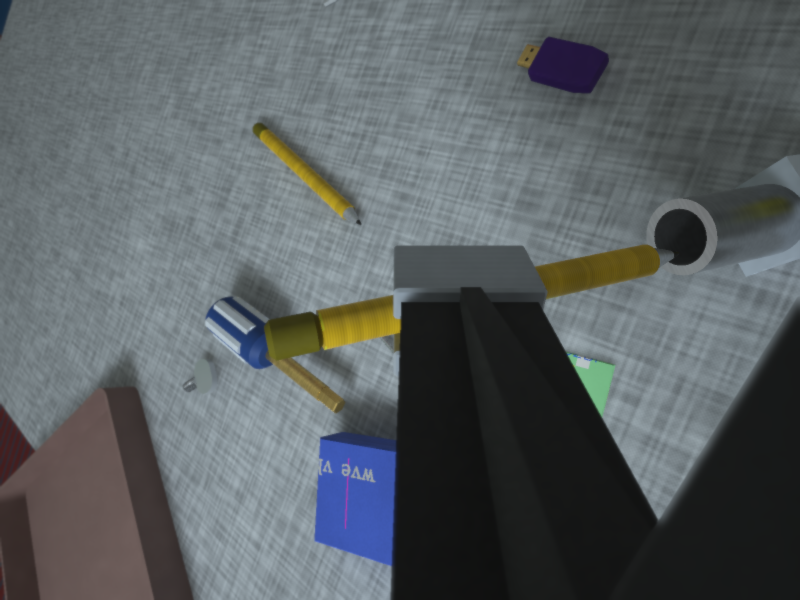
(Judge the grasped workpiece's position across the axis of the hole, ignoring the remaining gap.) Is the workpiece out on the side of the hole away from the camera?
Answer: No
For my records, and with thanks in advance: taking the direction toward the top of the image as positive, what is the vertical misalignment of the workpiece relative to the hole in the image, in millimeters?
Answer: -3.8 mm
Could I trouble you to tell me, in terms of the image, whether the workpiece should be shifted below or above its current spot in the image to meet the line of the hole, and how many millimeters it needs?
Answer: Above, 3.8 mm
